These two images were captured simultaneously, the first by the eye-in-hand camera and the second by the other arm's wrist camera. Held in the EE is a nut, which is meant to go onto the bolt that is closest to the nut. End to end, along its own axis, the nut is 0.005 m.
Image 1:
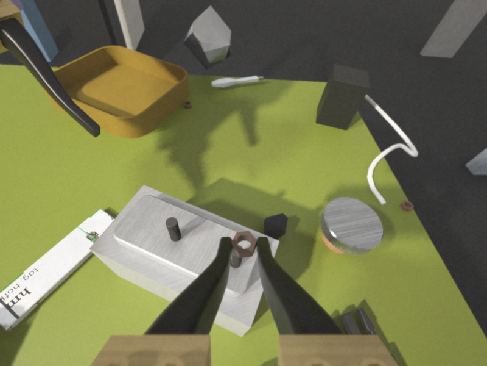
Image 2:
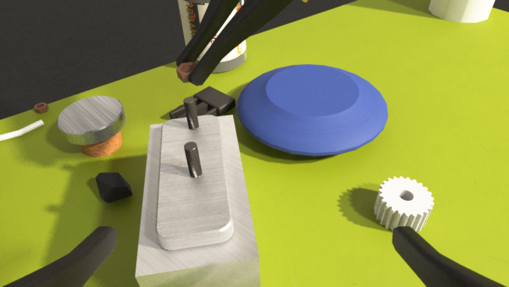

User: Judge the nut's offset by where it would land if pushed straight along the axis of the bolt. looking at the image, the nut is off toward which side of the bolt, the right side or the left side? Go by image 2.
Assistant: the right side
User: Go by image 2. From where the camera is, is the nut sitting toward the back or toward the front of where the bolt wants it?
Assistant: back
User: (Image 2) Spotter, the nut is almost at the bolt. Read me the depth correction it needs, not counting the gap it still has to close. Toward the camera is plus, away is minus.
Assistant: +2.8 mm
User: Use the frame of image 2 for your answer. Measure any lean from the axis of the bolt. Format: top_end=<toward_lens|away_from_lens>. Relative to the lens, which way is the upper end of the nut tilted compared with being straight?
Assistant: top_end=toward_lens
